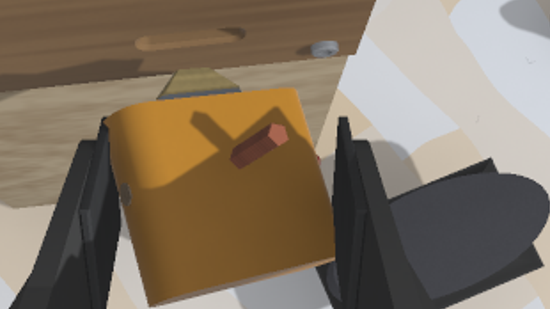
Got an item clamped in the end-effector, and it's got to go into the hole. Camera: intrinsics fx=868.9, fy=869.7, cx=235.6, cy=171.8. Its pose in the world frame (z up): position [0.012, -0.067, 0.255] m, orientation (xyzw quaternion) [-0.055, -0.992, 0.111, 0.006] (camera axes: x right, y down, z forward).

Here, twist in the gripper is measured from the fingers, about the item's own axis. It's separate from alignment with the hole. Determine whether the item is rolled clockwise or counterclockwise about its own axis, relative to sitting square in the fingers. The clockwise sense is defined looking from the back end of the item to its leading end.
Clockwise

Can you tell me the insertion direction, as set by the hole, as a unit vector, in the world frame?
[0.00, -1.00, 0.00]

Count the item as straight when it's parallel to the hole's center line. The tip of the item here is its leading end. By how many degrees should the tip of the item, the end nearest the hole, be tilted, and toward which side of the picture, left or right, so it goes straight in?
10° to the right

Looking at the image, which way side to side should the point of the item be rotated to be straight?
Right

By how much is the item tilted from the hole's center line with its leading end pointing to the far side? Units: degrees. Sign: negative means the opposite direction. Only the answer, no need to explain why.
-2

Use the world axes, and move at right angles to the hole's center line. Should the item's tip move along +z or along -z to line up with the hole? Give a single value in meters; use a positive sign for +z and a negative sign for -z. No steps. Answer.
-0.0009

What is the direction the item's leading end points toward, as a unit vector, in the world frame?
[0.17, -0.99, 0.03]

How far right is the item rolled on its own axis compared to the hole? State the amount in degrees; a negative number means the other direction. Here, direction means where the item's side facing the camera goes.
30

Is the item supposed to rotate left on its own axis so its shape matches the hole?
Yes

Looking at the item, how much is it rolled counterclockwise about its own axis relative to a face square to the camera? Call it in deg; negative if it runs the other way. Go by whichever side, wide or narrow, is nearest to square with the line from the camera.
-33

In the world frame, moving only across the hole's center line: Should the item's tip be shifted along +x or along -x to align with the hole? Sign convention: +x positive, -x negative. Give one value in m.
-0.0002

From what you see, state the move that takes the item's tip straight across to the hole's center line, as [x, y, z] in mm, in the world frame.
[-0.2, 0.0, -0.9]

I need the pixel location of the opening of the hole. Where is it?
(190, 39)

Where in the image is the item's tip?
(192, 70)

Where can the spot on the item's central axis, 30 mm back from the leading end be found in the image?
(252, 279)

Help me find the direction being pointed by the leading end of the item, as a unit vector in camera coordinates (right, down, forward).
[-0.27, -0.94, 0.18]
